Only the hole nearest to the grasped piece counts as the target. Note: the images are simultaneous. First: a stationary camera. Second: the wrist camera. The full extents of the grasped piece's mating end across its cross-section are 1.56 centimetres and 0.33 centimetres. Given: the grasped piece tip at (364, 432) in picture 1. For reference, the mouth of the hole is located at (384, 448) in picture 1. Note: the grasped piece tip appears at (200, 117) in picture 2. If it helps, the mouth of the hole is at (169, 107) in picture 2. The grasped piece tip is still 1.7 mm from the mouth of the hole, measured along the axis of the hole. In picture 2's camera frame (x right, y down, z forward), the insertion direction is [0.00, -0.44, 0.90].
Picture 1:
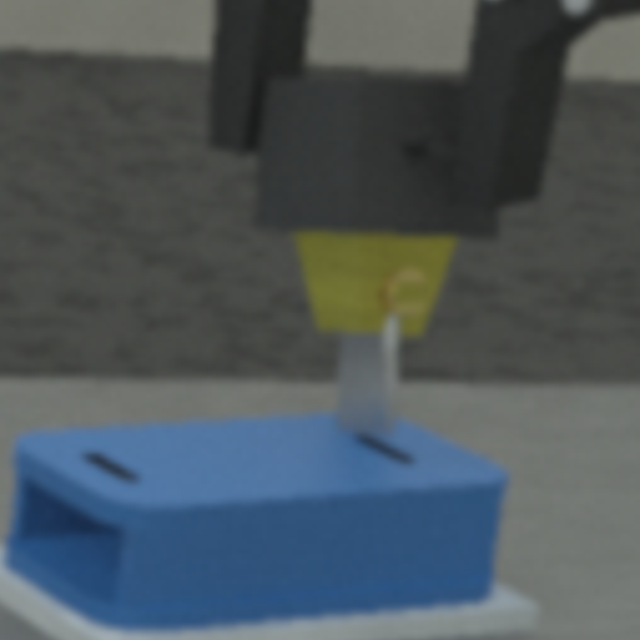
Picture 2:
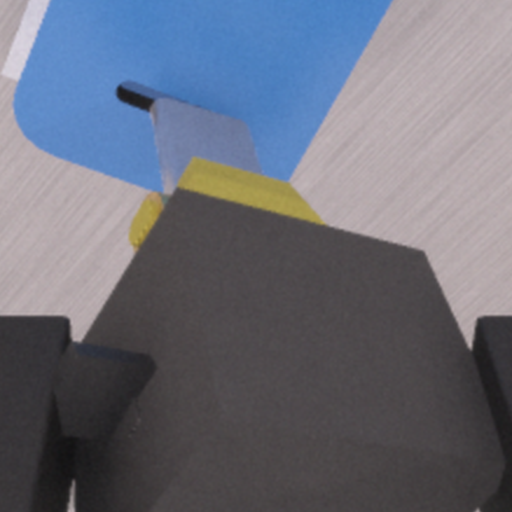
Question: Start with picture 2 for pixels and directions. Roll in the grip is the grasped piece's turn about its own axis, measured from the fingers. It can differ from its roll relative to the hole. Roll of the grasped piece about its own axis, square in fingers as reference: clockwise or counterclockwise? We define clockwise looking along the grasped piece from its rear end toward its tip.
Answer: Clockwise
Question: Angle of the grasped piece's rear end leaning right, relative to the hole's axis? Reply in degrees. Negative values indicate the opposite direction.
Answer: 10
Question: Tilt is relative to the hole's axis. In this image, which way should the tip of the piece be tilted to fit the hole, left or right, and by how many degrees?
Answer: Right, 10 degrees
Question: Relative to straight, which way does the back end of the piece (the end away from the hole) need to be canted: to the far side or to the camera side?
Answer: Camera side
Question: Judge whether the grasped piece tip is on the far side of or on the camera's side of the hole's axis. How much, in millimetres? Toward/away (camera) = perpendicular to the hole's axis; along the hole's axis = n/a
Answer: Far side, 0.4 mm
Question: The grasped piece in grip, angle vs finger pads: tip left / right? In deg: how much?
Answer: Left, 9°
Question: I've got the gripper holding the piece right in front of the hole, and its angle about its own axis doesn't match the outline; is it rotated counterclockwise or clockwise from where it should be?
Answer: It's rotated 3° clockwise from where it should be.
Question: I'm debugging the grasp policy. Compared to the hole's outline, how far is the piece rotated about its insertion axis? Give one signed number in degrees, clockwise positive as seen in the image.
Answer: 3°
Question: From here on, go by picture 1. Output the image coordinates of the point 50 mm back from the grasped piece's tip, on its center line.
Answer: (379, 138)
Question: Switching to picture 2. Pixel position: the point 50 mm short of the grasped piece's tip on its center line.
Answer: (276, 437)
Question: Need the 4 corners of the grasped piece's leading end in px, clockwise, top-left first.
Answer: (158, 95), (249, 122), (239, 138), (149, 112)
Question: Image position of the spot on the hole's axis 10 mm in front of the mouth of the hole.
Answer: (165, 145)
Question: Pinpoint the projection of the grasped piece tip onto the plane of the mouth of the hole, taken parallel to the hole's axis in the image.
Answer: (200, 111)
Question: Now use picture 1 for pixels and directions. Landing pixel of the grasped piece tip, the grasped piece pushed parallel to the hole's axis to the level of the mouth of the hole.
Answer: (363, 442)
